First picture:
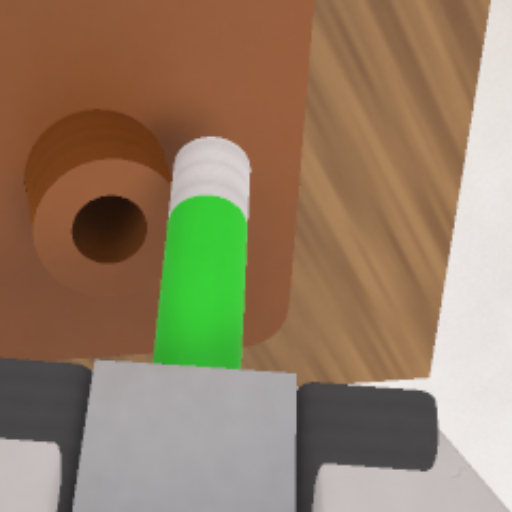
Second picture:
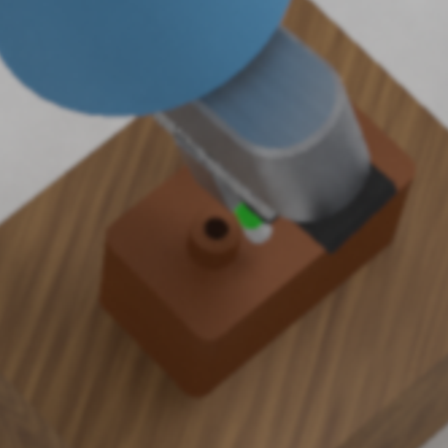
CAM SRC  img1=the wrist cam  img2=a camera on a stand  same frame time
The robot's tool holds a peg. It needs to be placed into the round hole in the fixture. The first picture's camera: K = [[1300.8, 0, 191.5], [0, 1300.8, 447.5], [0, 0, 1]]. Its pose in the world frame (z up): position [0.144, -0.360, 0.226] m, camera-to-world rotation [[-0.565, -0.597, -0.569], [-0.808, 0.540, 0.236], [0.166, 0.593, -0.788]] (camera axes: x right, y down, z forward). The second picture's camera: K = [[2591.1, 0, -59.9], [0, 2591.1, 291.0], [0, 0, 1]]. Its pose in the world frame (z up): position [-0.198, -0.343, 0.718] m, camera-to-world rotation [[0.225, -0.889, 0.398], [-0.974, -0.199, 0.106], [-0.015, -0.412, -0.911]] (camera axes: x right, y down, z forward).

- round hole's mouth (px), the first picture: x=109, y=230
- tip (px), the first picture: x=212, y=168
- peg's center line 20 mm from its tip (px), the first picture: x=199, y=335
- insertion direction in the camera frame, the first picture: [-0.17, -0.59, 0.79]
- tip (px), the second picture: x=258, y=231
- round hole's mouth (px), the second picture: x=216, y=228
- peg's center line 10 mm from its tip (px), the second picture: x=250, y=214
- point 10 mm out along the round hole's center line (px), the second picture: x=219, y=210
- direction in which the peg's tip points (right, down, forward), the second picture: [0.32, 0.41, 0.86]
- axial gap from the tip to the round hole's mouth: 3 mm
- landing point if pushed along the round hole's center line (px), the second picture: x=257, y=235
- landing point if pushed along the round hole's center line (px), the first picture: x=206, y=155
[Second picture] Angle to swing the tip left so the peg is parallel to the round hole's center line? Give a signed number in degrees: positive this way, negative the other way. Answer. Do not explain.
17
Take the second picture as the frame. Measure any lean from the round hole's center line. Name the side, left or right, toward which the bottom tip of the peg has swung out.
right
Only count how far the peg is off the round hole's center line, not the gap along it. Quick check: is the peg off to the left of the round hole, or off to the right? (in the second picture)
It's off to the right.
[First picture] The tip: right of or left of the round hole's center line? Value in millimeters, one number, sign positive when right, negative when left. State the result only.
10
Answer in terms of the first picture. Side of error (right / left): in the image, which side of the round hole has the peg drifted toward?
Right
